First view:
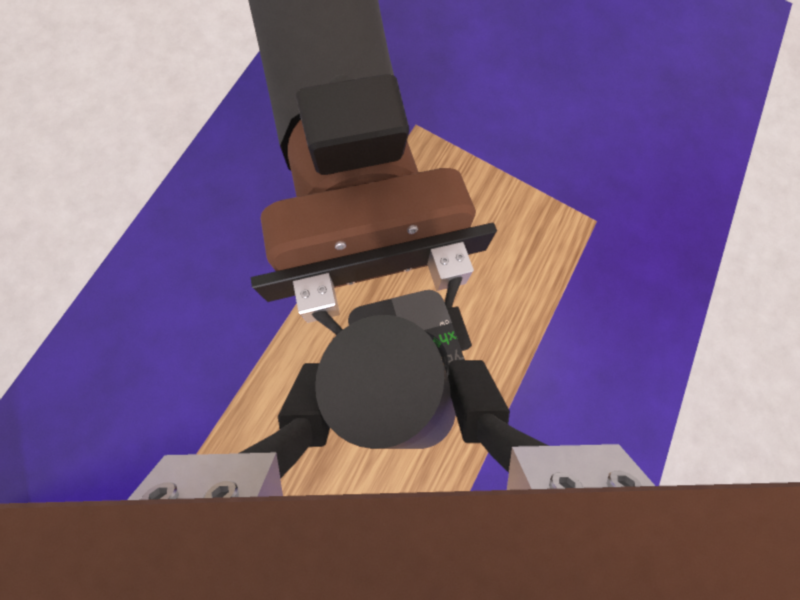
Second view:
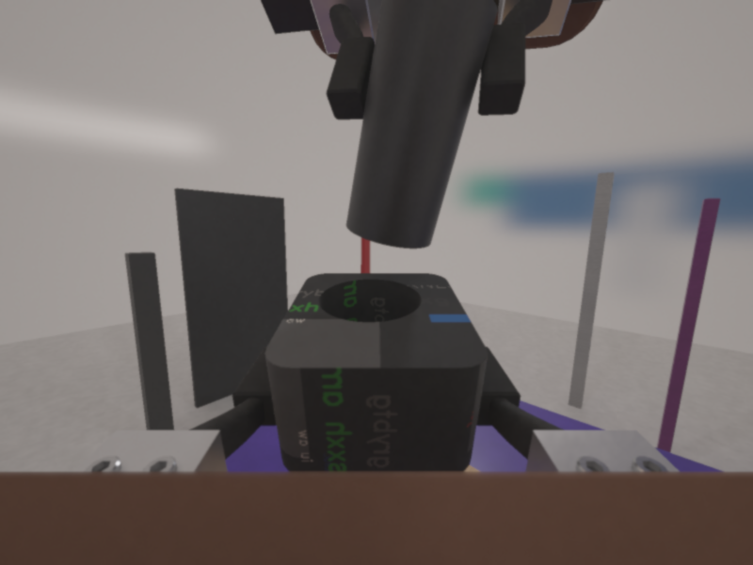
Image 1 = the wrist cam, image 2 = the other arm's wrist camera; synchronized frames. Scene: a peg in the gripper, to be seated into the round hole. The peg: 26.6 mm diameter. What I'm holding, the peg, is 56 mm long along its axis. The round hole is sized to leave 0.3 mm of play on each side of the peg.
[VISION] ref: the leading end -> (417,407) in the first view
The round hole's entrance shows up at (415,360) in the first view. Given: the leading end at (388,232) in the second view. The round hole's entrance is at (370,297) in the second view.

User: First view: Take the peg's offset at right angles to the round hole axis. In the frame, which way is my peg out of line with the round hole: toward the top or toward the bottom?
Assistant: bottom
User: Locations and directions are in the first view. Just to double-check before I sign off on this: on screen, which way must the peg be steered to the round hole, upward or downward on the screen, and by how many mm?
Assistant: Upward, 19.8 mm
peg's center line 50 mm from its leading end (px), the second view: (433,33)
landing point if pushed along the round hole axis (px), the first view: (415,411)
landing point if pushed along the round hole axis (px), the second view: (388,273)
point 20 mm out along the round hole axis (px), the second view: (369,222)
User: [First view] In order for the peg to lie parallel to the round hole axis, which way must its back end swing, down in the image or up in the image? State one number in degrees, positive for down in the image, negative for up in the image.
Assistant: 0.3
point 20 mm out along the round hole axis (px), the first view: (418,347)
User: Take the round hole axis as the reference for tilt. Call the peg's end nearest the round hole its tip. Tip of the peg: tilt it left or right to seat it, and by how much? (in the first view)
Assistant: Left by 11.8°
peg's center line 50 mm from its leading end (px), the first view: (384,381)
